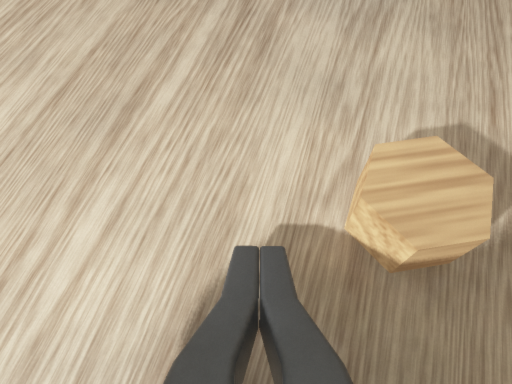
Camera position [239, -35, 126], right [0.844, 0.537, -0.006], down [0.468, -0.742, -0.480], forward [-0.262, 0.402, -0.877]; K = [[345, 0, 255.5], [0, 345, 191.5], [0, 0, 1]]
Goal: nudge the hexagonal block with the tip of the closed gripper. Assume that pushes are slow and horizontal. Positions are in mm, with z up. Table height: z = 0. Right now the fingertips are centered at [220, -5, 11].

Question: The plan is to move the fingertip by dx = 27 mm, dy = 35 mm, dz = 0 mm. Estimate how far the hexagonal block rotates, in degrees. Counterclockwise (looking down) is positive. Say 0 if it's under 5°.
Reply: 0
